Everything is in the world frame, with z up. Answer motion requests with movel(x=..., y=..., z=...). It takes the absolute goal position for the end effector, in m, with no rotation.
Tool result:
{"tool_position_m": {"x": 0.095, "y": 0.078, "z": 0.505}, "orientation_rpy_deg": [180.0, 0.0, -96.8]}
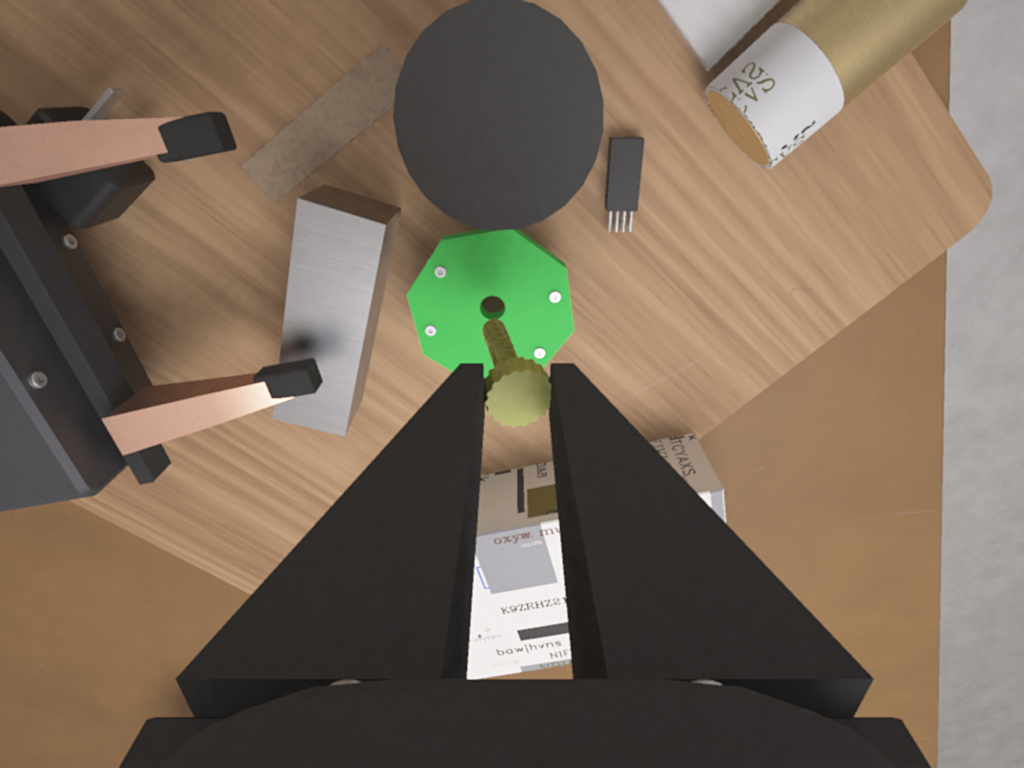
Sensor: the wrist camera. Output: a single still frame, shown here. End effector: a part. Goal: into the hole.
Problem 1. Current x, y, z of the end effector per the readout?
{"x": 0.095, "y": 0.078, "z": 0.505}
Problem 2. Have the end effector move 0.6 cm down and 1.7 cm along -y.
movel(x=0.095, y=0.061, z=0.499)
